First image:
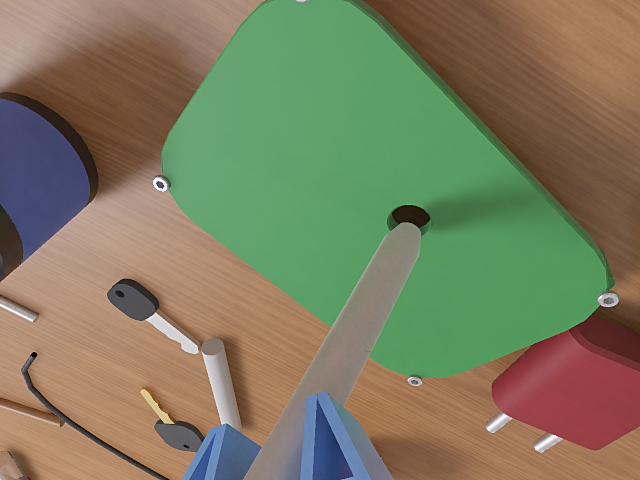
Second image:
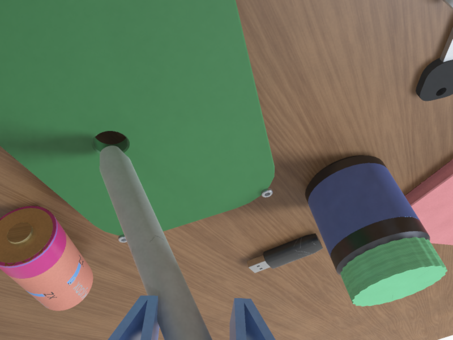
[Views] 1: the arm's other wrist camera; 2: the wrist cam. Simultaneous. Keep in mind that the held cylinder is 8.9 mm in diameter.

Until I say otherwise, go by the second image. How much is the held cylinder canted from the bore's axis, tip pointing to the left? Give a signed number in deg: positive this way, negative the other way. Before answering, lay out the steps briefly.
Tip at [110, 153]
50 mm back along its center line: [176, 310]
If it were straight, that would be at [111, 330]
The difference has a component of 64.9 px to the right
At about 4.86 px/mm, that's 64.9 / 4.86 = 13.4 mm
Its tail end leans asin(13.4 / 50) = 16° that way, so its tip points to the left
=> 16
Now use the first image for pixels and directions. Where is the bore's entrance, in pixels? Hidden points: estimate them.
[409, 223]
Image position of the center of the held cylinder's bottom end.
[409, 232]
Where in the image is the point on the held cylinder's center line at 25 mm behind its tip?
[366, 311]
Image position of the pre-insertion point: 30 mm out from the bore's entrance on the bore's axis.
[394, 314]
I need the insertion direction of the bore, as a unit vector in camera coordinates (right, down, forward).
[0.24, -0.62, 0.75]
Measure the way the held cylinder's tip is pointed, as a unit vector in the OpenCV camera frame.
[0.46, -0.66, 0.59]
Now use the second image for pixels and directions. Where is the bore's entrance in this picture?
[110, 144]
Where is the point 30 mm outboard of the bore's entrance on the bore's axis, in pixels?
[111, 231]
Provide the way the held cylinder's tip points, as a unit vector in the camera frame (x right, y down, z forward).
[-0.46, -0.71, 0.53]
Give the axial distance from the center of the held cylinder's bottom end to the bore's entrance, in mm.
3.7
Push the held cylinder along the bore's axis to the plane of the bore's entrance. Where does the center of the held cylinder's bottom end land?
[109, 144]
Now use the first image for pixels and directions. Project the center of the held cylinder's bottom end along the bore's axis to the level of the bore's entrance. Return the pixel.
[410, 222]
